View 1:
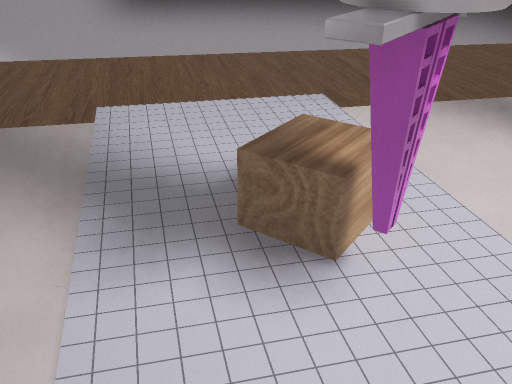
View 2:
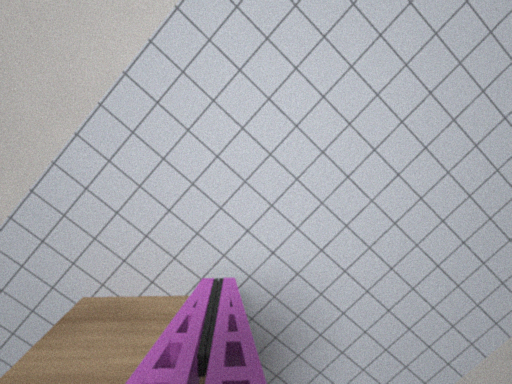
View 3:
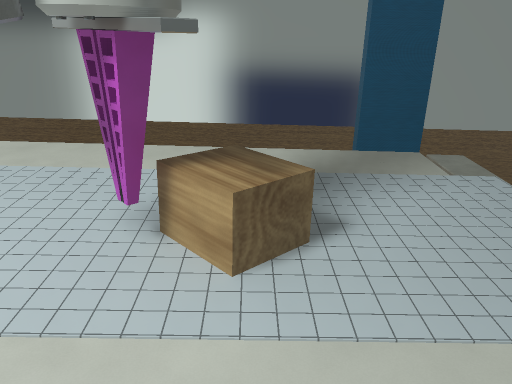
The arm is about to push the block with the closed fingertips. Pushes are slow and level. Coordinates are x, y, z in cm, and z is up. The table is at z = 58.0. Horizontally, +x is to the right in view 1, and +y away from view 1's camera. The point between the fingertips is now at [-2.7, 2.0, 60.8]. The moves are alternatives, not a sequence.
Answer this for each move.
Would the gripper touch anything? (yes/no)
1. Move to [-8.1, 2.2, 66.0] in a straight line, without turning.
no
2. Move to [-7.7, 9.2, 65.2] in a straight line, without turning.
yes
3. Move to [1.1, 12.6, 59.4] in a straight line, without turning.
yes
